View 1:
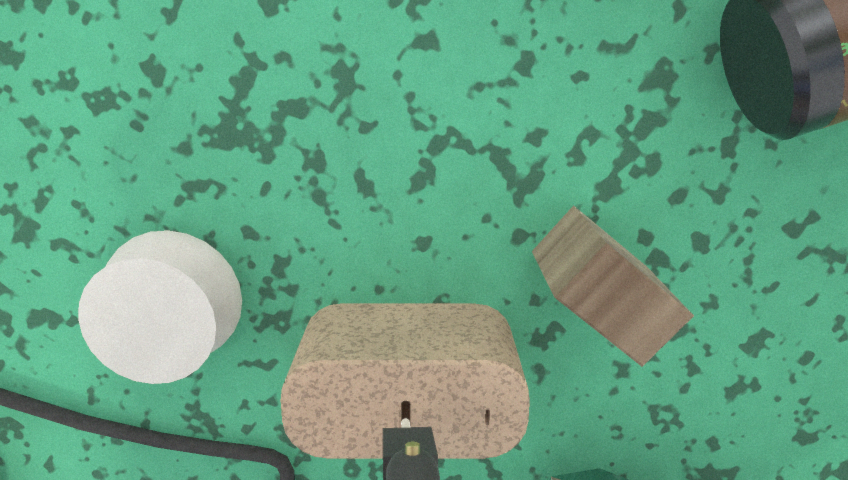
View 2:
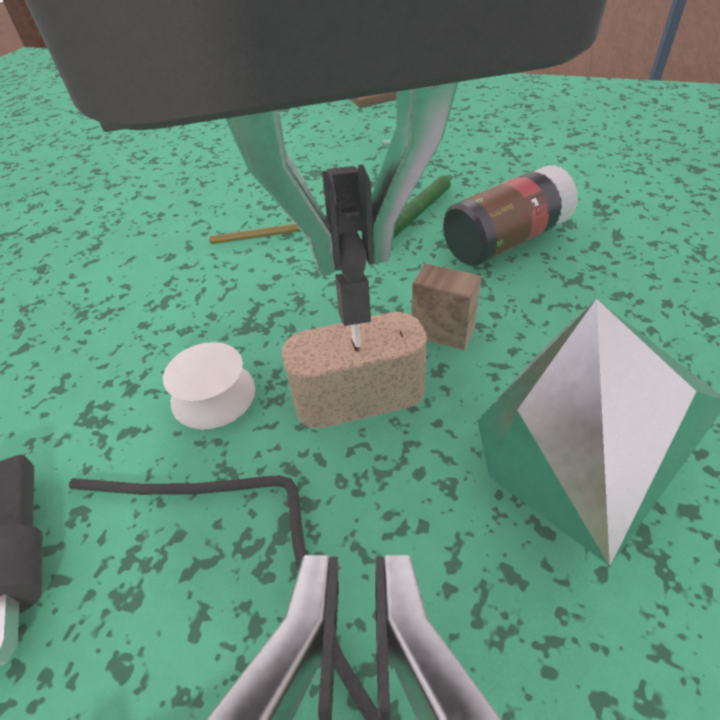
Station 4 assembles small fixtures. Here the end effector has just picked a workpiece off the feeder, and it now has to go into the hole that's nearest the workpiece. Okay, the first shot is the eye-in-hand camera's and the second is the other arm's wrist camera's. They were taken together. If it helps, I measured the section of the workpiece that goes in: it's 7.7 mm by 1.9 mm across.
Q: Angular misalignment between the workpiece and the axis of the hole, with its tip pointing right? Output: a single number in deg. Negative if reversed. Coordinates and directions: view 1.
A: -3
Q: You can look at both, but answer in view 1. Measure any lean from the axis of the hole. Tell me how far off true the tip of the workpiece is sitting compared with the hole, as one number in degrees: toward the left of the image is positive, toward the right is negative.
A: 3°
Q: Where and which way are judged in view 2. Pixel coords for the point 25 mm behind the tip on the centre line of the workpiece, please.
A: (351, 279)
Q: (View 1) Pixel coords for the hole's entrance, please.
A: (405, 417)
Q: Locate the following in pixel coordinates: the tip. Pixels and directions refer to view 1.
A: (405, 435)
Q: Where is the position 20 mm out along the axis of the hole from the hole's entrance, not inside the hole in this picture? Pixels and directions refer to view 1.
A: (402, 475)
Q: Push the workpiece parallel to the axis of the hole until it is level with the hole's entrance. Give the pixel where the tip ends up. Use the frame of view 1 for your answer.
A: (405, 427)
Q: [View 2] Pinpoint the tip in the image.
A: (356, 342)
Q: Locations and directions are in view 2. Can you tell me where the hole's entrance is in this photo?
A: (355, 343)
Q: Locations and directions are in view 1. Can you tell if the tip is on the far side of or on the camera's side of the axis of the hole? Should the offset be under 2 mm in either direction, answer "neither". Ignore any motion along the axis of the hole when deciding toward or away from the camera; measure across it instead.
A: Far side
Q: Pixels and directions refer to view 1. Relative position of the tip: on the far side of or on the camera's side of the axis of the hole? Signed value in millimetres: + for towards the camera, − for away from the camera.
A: -3
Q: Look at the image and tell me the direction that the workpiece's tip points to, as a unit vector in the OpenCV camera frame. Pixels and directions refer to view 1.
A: [-0.06, -0.04, 1.00]
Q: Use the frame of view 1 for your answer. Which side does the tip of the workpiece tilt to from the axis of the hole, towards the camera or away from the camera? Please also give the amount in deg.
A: 15 deg away
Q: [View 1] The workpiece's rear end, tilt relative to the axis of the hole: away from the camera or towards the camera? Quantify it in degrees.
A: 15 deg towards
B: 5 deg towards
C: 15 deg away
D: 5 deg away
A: A
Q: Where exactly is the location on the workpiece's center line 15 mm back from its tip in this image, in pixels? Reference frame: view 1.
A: (408, 461)
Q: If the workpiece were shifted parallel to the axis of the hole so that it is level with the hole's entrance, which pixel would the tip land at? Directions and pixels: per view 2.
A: (357, 348)
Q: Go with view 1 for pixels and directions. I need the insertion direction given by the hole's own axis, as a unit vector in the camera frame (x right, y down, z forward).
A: [0.00, -0.30, 0.95]
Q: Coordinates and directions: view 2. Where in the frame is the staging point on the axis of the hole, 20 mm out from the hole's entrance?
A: (351, 303)
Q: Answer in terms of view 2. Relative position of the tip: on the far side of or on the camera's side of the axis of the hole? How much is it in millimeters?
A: 2 mm to the camera's side
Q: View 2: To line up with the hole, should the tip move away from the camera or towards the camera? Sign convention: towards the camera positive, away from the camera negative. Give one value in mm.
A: -2
